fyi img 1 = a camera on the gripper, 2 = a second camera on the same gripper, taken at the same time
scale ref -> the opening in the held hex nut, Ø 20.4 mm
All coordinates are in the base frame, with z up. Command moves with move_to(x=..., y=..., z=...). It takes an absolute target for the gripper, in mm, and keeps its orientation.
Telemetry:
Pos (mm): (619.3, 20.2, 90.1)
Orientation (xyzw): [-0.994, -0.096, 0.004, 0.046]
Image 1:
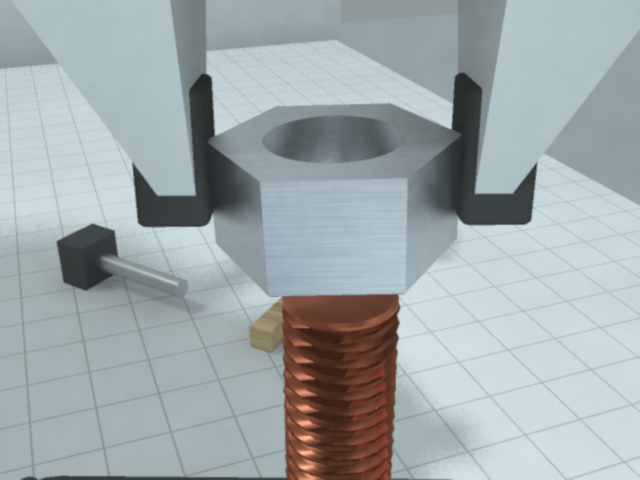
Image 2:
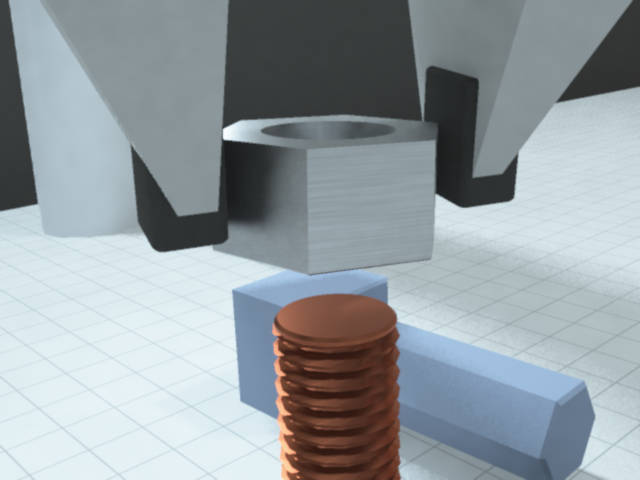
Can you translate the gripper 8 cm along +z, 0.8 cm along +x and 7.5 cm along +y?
move_to(x=627.3, y=95.2, z=170.1)
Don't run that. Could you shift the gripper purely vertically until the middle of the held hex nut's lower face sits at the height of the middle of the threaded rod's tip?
move_to(x=619.3, y=20.2, z=79.0)
